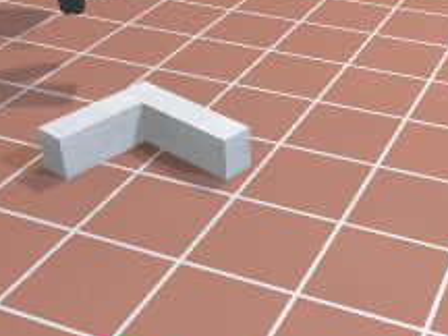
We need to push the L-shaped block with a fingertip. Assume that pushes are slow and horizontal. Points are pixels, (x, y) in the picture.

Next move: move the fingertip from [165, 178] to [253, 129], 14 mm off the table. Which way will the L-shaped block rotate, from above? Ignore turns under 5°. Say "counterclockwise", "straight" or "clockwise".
counterclockwise
